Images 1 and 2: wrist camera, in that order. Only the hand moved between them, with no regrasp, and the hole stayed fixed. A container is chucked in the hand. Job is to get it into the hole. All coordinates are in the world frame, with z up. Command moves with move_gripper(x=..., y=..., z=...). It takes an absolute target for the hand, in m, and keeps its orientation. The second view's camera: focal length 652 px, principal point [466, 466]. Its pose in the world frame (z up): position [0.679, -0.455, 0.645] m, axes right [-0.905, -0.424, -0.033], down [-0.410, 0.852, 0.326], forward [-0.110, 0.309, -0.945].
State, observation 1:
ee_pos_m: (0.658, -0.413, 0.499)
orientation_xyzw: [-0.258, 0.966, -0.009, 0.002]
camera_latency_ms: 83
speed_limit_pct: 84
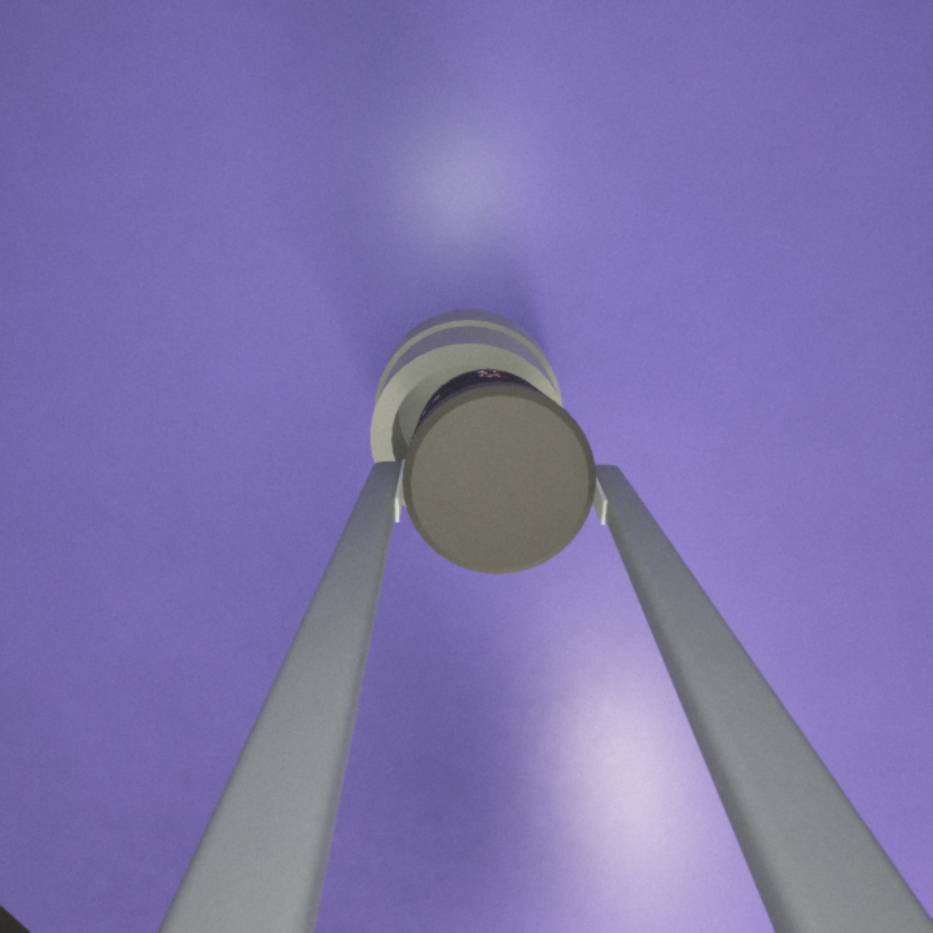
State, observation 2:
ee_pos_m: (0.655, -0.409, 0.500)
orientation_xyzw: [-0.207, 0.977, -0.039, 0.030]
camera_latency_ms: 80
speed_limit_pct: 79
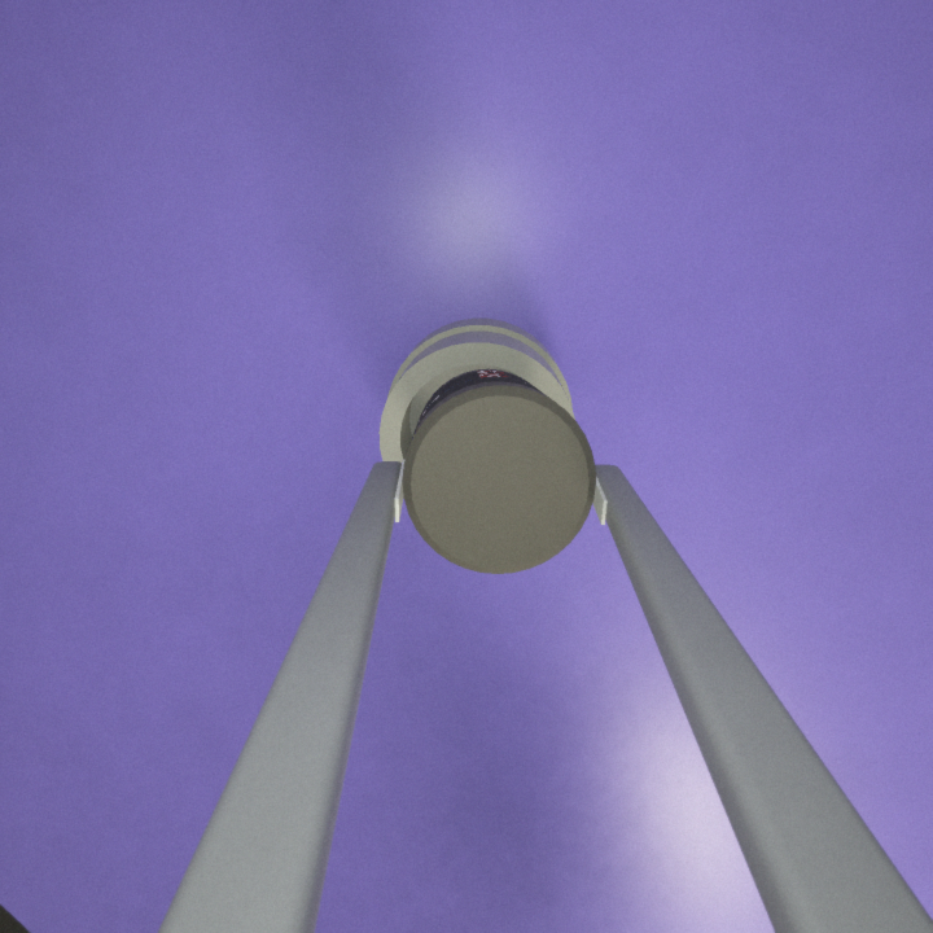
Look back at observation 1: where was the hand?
(0.658, -0.413, 0.499)

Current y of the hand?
-0.409 m
